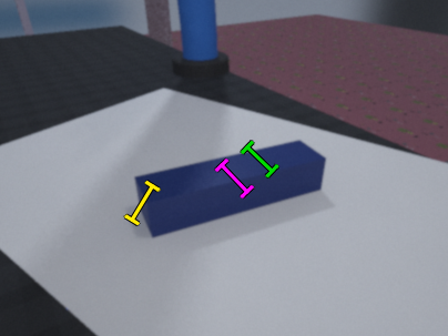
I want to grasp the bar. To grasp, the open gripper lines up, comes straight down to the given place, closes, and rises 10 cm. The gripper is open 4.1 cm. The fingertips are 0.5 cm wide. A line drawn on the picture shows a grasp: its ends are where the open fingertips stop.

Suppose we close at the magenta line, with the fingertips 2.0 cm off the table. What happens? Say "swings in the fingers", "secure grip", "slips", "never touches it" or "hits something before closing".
secure grip
